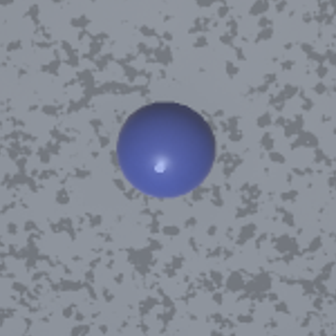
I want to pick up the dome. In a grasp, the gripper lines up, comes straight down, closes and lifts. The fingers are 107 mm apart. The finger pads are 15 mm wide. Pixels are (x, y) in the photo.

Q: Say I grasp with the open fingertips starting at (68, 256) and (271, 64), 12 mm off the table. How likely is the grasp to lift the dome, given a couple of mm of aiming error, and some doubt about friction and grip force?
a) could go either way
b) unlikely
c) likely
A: a
